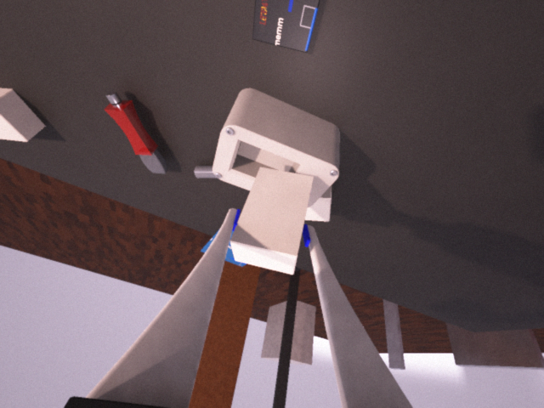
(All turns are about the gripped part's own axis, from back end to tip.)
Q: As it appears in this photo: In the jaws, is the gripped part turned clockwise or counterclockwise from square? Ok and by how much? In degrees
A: Counterclockwise, 13°
